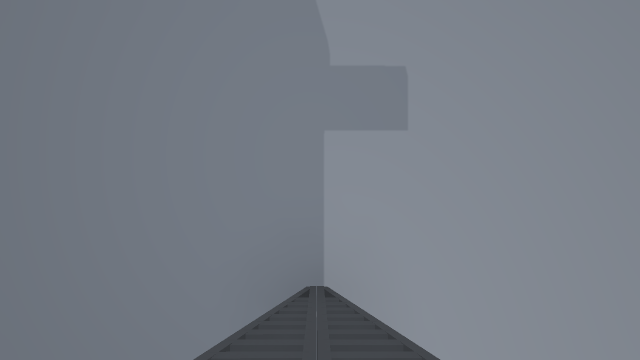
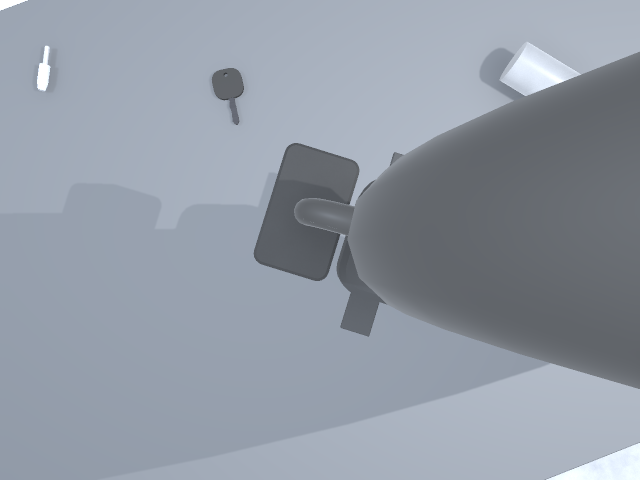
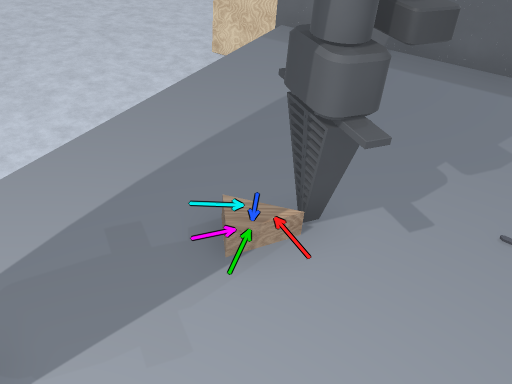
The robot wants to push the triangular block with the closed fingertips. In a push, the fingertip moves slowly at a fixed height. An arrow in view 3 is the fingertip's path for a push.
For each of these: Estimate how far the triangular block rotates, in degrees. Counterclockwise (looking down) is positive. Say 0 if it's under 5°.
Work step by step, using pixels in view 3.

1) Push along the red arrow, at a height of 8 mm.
Center of mass: (250, 224)
Path: (308, 257) to (275, 218)
Looking along the push, its line passes 25 mm right of the center of mass.
Pushing on the right turns it counterclockwise.
Answer: 40
